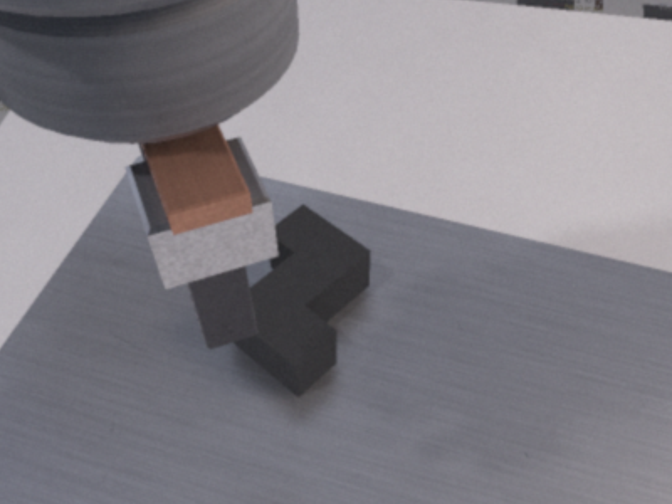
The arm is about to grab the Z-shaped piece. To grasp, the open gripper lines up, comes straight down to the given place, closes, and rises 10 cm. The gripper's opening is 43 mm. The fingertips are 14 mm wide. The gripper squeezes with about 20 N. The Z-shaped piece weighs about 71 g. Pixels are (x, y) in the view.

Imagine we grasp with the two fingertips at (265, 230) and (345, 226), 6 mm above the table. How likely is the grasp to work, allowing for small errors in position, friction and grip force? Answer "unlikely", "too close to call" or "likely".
unlikely
